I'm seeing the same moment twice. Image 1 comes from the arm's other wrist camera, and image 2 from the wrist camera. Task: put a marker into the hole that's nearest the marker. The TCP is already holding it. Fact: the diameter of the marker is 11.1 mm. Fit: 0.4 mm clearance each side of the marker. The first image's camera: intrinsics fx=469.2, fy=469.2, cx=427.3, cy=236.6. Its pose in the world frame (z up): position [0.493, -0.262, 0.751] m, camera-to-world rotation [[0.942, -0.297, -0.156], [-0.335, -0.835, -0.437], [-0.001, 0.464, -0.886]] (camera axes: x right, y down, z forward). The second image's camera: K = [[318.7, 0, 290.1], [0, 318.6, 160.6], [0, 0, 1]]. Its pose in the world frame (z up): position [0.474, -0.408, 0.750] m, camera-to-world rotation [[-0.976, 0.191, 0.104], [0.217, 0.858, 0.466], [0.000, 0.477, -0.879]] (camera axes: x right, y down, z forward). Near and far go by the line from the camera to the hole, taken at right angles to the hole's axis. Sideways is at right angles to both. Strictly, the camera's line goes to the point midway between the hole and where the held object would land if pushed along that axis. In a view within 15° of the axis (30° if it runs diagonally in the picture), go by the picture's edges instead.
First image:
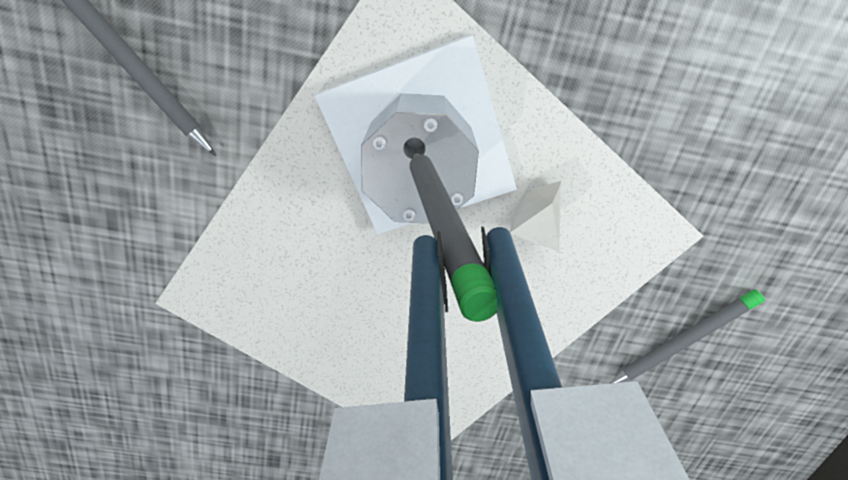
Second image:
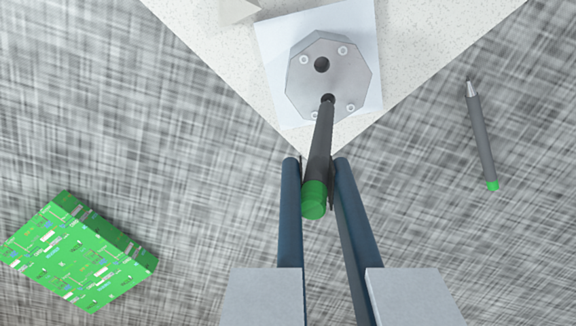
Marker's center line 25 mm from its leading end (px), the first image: [422, 169]
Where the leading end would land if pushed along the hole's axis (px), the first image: [415, 151]
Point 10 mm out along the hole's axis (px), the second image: [329, 104]
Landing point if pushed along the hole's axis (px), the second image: [327, 98]
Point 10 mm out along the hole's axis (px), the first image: [413, 154]
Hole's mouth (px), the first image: [414, 148]
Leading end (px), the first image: [415, 154]
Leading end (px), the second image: [328, 100]
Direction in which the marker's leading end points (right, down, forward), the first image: [-0.15, -0.44, 0.88]
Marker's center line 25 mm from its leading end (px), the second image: [326, 111]
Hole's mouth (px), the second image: [328, 100]
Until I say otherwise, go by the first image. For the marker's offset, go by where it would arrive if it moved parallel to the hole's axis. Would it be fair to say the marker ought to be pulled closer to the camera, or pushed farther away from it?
pulled
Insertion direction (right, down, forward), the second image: [0.00, -0.48, 0.88]
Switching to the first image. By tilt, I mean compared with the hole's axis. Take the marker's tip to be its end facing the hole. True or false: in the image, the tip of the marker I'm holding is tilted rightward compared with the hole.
False
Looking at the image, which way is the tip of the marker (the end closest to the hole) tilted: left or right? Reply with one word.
left
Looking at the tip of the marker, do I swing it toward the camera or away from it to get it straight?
Toward
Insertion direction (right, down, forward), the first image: [0.00, -0.46, 0.89]
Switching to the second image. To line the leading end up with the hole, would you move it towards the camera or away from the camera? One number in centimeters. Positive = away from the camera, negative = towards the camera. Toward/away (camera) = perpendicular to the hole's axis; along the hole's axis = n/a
+0.17
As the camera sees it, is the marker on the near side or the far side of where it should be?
the near side
